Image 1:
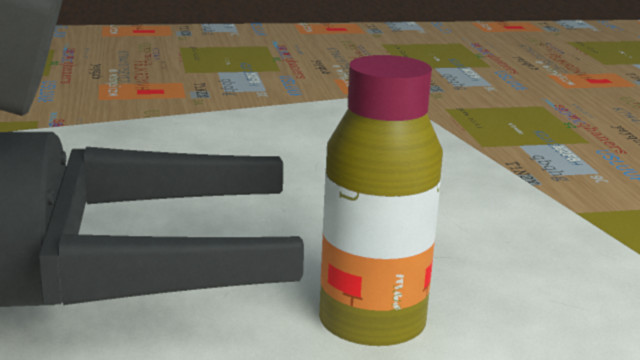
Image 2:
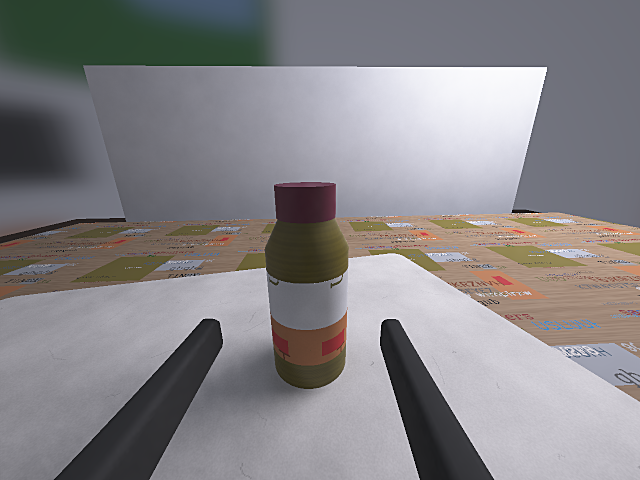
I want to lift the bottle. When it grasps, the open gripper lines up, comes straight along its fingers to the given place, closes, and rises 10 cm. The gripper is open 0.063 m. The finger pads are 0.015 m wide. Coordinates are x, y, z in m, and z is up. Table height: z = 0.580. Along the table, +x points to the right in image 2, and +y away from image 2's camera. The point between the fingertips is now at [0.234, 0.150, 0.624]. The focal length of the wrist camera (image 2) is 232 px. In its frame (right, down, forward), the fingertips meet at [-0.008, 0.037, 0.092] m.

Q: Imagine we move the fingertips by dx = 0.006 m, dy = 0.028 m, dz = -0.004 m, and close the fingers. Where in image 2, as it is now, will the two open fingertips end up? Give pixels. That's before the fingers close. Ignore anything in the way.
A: [255, 301] and [377, 301]

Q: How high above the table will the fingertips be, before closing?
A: 0.040 m

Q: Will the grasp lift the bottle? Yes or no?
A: Yes

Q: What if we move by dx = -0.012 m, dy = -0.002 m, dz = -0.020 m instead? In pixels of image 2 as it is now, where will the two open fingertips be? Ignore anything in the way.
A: [198, 376] and [350, 377]
